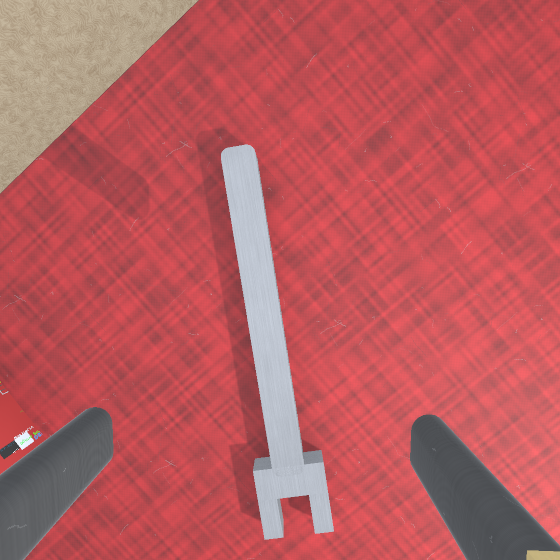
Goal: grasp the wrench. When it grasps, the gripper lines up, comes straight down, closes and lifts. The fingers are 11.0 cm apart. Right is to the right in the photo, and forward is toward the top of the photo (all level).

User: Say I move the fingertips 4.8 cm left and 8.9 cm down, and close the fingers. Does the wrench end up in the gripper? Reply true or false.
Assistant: false

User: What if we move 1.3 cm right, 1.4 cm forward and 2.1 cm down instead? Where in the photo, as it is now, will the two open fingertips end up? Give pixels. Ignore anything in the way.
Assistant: [168, 380] and [424, 385]

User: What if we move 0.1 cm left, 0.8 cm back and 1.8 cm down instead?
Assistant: [136, 428] and [391, 434]
